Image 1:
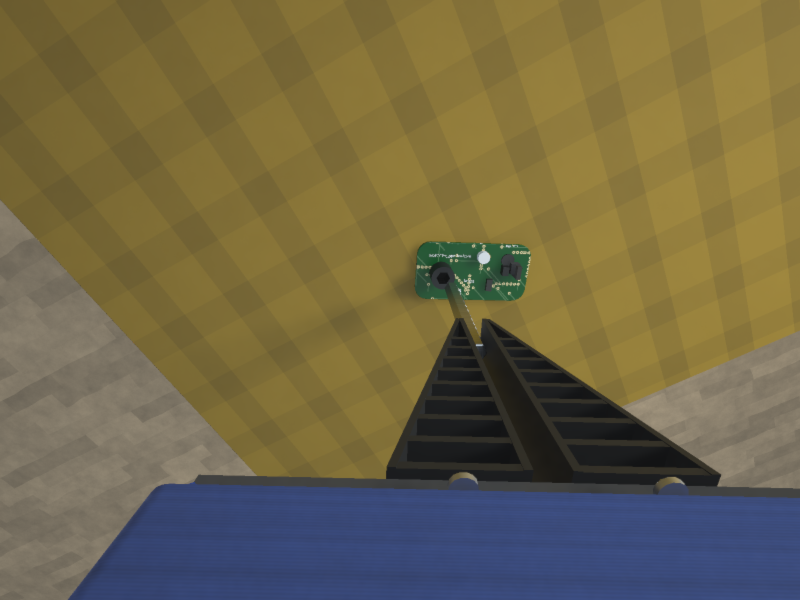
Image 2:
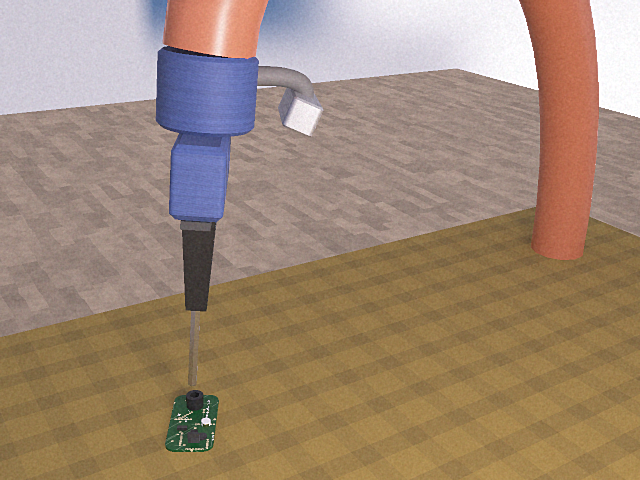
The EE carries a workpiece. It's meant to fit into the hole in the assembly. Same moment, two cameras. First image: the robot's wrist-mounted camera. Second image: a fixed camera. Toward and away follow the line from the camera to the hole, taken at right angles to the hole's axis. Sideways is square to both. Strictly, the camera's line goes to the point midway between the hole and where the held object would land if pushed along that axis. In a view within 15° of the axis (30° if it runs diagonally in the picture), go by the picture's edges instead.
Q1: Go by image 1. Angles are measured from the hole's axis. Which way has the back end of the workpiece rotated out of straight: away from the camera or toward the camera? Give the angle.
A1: Toward the camera, 5°

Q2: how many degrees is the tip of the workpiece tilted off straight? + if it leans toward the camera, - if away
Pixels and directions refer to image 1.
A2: -5°

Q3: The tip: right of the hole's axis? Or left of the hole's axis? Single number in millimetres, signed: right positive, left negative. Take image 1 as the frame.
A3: 1.6

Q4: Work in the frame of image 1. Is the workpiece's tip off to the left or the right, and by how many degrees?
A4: The right, 2°
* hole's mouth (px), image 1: (443, 278)
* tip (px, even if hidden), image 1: (451, 288)
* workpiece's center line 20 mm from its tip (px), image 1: (455, 299)
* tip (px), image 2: (192, 384)
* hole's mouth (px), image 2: (194, 394)
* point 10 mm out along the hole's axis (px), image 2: (194, 384)
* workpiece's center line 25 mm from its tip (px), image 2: (193, 356)
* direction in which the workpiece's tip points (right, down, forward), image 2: [-0.10, 0.94, 0.33]
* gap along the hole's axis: 12.1 mm
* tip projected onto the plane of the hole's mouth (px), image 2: (192, 396)
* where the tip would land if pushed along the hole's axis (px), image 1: (447, 280)

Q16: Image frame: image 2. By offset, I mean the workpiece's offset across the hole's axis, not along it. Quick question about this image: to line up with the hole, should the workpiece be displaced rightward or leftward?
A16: It should be displaced rightward.

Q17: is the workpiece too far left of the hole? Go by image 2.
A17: yes
